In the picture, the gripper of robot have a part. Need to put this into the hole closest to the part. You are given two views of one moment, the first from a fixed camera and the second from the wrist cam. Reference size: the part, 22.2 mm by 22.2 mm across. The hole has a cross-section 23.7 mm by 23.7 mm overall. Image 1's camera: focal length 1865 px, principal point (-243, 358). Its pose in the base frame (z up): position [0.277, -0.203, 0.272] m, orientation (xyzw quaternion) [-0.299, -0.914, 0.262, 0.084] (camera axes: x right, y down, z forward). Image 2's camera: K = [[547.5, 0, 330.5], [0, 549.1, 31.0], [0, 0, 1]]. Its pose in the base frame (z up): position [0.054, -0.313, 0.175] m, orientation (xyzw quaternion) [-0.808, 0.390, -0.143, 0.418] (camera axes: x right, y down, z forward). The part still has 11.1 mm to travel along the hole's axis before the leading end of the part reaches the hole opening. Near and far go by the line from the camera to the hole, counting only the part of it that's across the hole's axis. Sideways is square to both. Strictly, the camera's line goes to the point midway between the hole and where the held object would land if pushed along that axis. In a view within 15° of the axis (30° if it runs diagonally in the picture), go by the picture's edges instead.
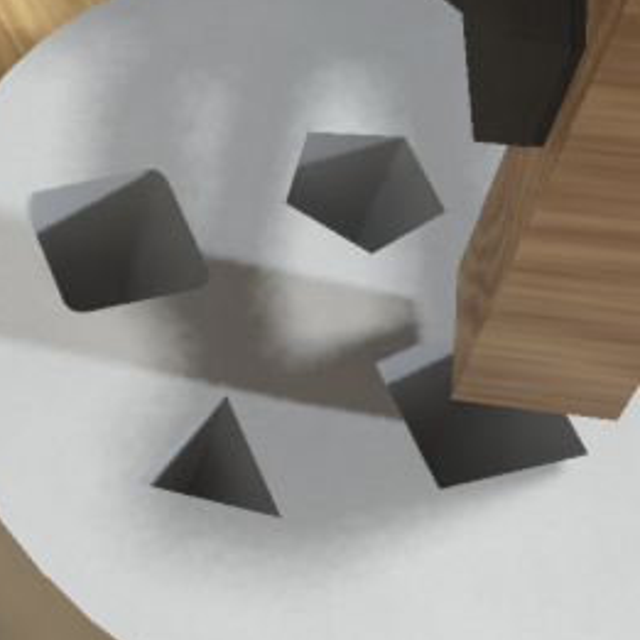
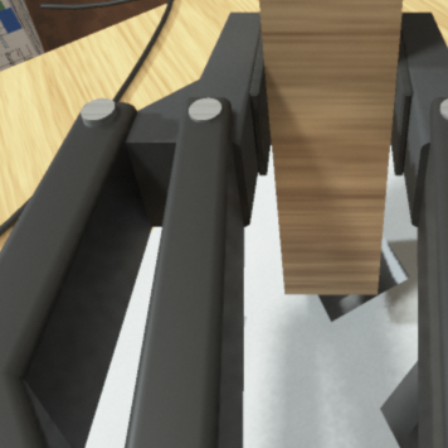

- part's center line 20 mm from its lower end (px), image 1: (570, 271)
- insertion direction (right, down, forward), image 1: [0.00, 0.53, 0.85]
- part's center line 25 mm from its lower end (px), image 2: (330, 190)
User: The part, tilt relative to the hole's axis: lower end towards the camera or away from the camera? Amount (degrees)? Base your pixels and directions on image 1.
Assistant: 5 degrees away
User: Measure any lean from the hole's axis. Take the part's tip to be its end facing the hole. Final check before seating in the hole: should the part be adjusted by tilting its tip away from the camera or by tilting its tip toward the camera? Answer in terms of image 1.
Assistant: It should be adjusted by tilting its tip 5° toward the camera.
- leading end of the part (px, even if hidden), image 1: (533, 346)
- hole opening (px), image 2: (350, 261)
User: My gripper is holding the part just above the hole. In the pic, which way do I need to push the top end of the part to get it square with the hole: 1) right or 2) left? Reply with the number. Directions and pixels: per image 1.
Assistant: 1
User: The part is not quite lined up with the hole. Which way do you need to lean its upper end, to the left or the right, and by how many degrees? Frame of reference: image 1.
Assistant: To the right, 4°
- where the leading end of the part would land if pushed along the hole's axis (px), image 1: (507, 385)
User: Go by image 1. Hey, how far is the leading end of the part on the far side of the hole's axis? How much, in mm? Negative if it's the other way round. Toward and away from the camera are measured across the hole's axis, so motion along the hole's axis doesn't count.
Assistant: +6
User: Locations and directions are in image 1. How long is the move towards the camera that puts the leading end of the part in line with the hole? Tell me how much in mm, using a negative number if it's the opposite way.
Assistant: +6
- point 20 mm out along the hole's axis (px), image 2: (344, 219)
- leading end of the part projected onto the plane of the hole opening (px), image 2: (334, 276)
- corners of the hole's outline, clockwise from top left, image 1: (371, 354), (515, 322), (589, 454), (439, 489)
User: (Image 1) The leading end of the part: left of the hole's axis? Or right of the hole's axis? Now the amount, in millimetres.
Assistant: 2 mm right
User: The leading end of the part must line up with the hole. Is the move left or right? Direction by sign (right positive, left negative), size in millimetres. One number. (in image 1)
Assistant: -2
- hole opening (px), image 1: (478, 403)
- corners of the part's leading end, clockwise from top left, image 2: (293, 220), (368, 220), (373, 293), (288, 293)
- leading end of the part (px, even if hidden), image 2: (330, 254)
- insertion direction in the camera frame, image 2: [0.10, 0.79, 0.61]
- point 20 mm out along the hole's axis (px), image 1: (524, 330)
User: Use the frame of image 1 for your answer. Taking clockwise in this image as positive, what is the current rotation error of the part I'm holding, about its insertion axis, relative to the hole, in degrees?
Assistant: +27°
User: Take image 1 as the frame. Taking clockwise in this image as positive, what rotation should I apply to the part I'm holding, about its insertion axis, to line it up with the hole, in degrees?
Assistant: -27°
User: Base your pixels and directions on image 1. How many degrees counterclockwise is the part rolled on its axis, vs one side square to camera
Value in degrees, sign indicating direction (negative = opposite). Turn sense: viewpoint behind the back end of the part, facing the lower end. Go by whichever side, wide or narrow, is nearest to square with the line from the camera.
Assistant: +20
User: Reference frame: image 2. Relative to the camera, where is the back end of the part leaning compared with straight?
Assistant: Away from the camera
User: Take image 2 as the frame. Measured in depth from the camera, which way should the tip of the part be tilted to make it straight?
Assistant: Away from the camera
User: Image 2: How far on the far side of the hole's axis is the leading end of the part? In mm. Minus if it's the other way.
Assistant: -4
